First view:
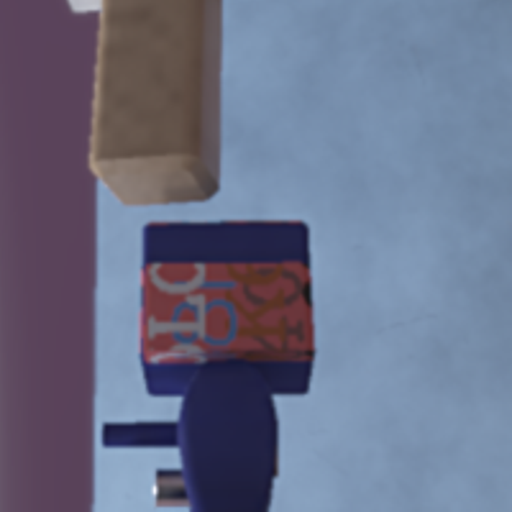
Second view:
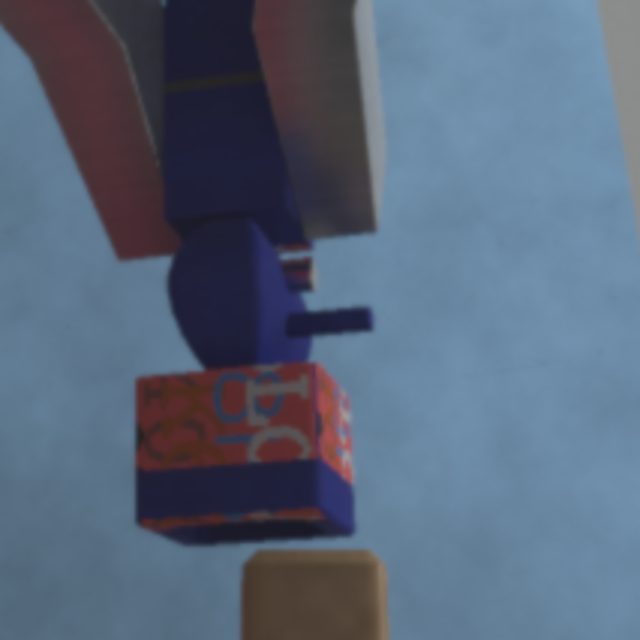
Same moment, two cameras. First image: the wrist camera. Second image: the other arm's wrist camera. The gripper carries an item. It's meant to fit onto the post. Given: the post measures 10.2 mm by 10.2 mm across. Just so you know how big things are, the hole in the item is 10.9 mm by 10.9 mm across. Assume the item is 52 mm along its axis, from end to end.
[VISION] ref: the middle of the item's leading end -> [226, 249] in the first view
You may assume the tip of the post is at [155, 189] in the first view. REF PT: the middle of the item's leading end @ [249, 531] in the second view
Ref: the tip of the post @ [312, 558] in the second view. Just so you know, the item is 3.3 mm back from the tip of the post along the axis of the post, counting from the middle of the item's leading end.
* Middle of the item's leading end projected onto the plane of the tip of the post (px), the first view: [226, 214]
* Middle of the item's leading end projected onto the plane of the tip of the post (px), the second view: [249, 575]
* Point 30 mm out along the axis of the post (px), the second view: [307, 174]
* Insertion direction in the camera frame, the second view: [0.00, 0.89, -0.45]
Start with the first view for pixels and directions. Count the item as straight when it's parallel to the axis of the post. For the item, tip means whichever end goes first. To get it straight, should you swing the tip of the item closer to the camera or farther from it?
closer
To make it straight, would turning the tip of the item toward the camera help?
Yes
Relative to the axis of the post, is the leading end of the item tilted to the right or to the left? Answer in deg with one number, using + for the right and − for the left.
-1.2
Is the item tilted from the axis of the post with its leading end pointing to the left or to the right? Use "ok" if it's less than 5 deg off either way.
ok
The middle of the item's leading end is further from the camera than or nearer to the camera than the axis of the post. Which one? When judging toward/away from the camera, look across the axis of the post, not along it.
Further
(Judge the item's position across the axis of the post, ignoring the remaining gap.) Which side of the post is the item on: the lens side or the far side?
the far side
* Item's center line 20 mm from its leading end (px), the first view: [229, 486]
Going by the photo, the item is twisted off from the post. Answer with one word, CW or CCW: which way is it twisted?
CW
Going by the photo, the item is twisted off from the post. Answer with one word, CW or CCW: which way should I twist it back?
CCW
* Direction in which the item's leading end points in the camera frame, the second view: [0.03, 0.91, -0.42]
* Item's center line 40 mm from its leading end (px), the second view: [237, 64]
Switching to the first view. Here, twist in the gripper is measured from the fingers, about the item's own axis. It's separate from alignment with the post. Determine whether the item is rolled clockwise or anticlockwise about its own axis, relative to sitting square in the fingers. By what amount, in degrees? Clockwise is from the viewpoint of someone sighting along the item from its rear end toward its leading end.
Anticlockwise, 1.6 deg
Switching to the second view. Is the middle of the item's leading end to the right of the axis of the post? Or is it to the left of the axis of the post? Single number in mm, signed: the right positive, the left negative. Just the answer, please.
-4.7
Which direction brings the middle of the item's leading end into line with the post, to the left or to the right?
Right
